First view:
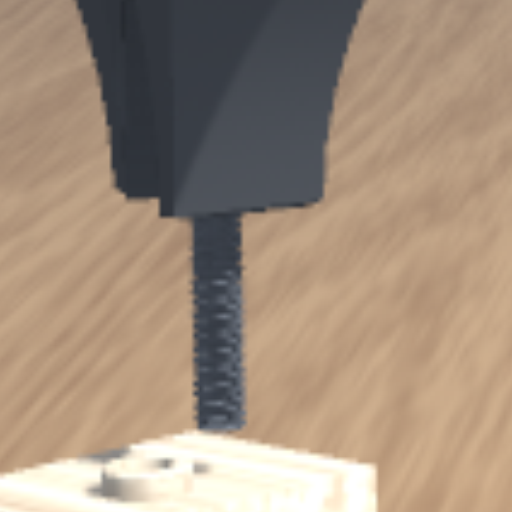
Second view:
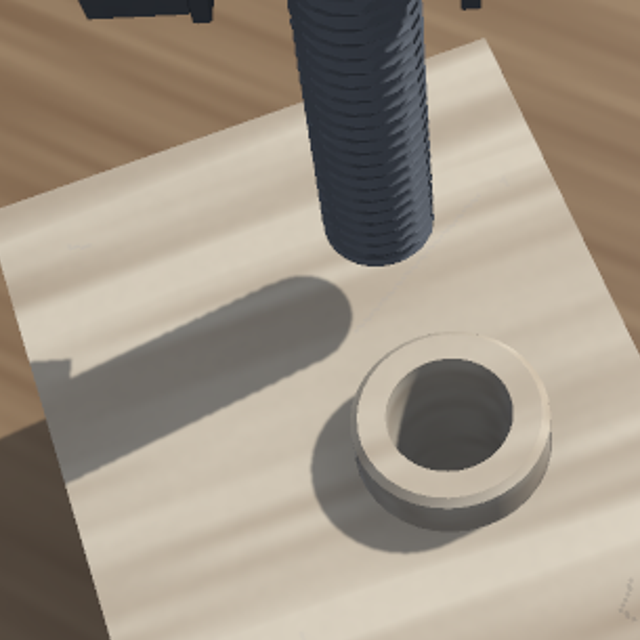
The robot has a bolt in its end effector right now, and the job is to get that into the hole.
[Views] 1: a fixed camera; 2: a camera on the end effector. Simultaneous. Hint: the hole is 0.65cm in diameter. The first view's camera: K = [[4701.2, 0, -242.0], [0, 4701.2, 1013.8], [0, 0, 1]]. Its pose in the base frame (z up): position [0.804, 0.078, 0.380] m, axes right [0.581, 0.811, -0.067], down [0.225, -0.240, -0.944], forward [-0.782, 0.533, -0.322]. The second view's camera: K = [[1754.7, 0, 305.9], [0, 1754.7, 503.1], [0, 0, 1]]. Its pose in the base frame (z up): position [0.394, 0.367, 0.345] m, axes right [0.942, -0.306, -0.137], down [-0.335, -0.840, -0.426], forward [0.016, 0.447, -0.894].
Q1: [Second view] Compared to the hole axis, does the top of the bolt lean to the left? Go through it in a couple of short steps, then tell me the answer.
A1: Tip at [378, 221]
10 mm back along its center line: [365, 101]
If it were straight, that would be at [357, 101]
The difference has a component of 8.2 px to the right
At about 21.17 px/mm, that's 8.2 / 21.17 = 0.4 mm
Its top leans asin(0.4 / 10) = 2° that way, so its tip points to the left
Final answer: no

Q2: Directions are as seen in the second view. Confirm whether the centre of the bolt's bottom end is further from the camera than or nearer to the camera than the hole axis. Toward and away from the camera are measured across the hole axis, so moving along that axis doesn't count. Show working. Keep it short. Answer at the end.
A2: The second view: tip at [378, 221], hole at [449, 414]
The first view: tip at [220, 426], hole at [146, 464]
Let g be the gap along the axis, d the offset away from the second view's camera, and s the offset to the right in the second view
s ≈ -2.0 mm
In the second view it looks 10.5 mm out along the axis: 0.48 g + 0.88 d + 0.02 s = 10.5
In the first view it looks 3.8 mm out along the axis: 0.98 g + 0.1 d - 0.19 s = 3.8
Solving: g = 2.4 mm, d = 10.7 mm
Final answer: further

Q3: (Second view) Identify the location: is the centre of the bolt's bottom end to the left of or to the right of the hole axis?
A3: left
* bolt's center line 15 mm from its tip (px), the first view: [217, 295]
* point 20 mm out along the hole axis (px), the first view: [138, 286]
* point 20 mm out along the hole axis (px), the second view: [417, 182]
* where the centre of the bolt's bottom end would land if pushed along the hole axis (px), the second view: [383, 247]
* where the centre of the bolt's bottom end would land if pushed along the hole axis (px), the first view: [221, 447]

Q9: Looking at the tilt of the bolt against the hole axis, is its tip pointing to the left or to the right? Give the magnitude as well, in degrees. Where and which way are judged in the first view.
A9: left, 1°
